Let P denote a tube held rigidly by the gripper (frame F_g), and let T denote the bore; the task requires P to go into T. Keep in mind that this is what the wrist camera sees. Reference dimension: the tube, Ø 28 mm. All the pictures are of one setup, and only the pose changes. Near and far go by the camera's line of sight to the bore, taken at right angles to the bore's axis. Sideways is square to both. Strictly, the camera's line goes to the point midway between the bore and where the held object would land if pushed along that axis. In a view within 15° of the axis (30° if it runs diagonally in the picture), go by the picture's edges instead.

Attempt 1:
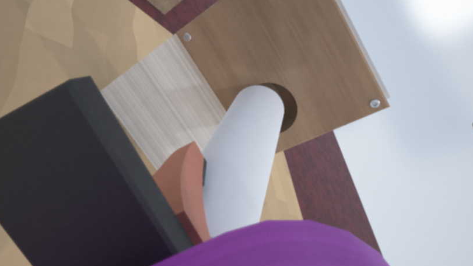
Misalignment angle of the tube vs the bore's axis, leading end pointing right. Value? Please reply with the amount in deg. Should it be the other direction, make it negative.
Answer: -2
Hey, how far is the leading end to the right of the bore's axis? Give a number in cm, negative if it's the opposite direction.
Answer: -0.5
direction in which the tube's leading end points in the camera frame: [0.28, -0.45, 0.85]

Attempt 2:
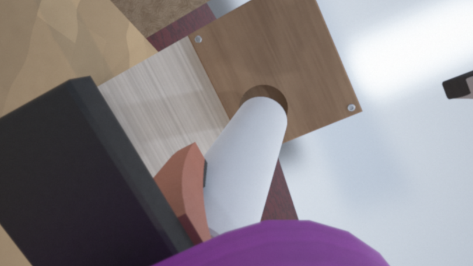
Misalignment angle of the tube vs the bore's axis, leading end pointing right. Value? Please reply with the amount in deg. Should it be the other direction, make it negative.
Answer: 7
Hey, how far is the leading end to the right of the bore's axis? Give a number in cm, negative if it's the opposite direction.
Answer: 0.0
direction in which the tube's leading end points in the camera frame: [0.31, -0.37, 0.88]

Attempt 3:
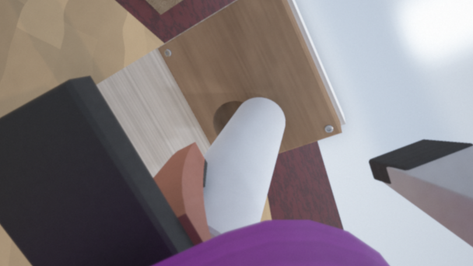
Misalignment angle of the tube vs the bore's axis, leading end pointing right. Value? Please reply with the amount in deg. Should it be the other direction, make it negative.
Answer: 0
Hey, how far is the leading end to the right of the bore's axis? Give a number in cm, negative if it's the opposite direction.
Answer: 1.0
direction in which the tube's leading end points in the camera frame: [0.30, -0.37, 0.88]
